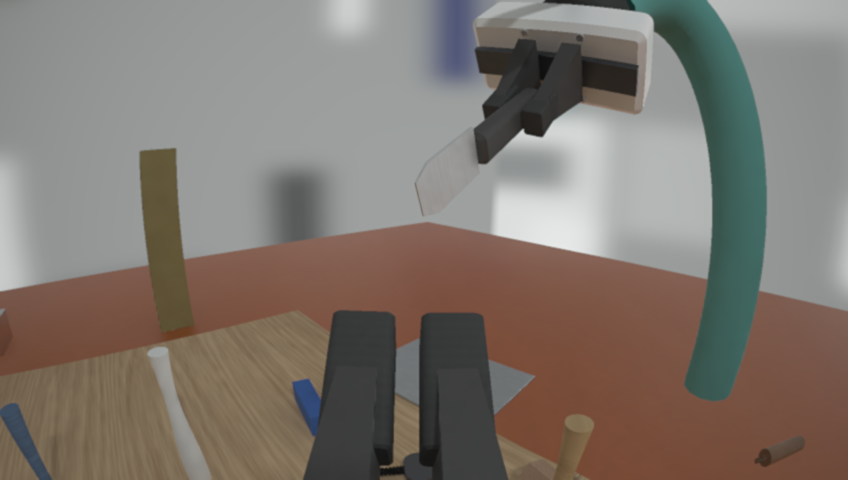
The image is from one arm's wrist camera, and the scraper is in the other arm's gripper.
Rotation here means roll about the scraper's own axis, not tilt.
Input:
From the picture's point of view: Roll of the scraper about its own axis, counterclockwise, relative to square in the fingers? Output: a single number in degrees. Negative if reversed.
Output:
3.1
